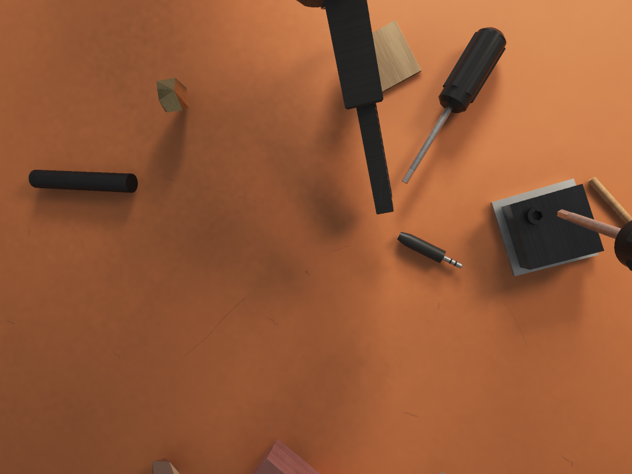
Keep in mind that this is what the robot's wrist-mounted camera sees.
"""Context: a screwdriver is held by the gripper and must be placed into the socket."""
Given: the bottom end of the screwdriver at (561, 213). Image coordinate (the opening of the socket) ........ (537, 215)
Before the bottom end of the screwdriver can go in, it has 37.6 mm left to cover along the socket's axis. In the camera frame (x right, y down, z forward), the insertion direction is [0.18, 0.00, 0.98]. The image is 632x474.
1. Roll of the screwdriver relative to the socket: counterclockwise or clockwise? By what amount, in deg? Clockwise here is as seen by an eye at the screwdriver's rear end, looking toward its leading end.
Can't tell exactly from this view: somewhere between 31 degrees clockwise and 1 degree clockwise. A closer look or another angle would help.
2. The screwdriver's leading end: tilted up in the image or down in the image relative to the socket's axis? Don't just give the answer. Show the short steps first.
Leading end at (561, 213)
50 mm back along its center line: (624, 236)
If it were straight, that would be at (614, 206)
The difference has a component of 31.1 px down in the image
At about 2.56 px/mm, that's 31.1 / 2.56 = 12.1 mm
Its rear end leans asin(12.1 / 50) = 14° that way, so its leading end points up in the image
Answer: Up
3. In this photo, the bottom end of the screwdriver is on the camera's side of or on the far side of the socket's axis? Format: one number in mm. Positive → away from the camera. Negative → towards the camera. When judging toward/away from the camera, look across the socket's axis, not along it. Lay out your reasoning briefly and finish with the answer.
Leading end at (561, 213), socket at (537, 215)
Gap along the axis ≈ 37.6 mm
Pushed straight in, it lands at (535, 217)
Its miss has a component of 2.8 px towards the camera
Scale that way ≈ 1.79 px/mm
Offset = 2.8 / 1.79 = 1.6 mm
Answer: -1.6
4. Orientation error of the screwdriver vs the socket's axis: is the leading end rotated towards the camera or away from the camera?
Towards
